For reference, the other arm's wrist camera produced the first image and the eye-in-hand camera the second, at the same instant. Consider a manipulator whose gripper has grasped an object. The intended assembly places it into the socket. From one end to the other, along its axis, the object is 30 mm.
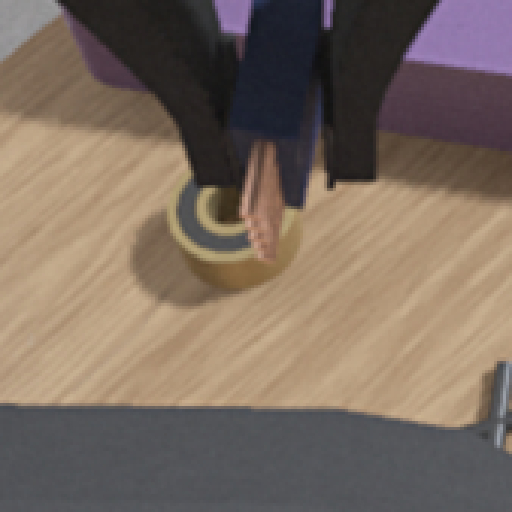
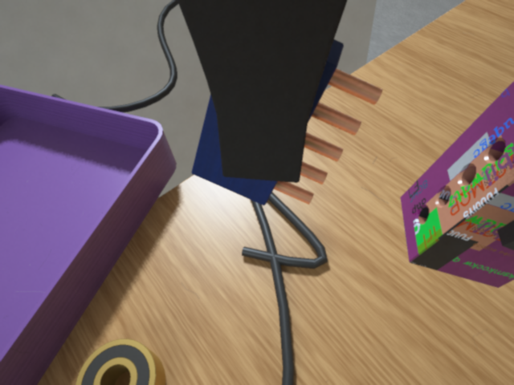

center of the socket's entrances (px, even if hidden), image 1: (254, 425)
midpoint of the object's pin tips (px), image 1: (259, 241)
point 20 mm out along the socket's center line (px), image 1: (255, 285)
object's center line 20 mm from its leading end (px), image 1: (283, 107)
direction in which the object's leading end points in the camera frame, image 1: [-0.18, 0.98, 0.01]
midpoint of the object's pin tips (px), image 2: (339, 155)
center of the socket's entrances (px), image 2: (466, 175)
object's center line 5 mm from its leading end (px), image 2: (319, 146)
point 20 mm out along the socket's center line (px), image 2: (383, 148)
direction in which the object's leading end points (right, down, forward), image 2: [0.91, 0.40, 0.02]
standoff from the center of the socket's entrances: 27.4 mm
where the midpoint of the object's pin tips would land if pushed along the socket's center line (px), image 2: (450, 190)
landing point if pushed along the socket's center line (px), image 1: (256, 426)
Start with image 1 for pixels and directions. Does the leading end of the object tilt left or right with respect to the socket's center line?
left
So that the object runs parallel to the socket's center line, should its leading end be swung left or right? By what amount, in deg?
10 degrees right
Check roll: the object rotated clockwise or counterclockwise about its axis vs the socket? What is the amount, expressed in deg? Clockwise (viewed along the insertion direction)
2 degrees counterclockwise
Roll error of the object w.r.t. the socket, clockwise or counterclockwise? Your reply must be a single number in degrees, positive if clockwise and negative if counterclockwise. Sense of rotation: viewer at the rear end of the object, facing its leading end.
-2
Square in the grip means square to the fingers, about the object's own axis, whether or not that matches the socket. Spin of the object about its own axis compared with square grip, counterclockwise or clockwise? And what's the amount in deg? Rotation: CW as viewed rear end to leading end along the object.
3 degrees counterclockwise
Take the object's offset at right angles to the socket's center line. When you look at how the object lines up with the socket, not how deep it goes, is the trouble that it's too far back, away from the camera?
Yes
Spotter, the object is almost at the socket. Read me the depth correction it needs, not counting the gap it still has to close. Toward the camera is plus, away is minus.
+5.3 mm
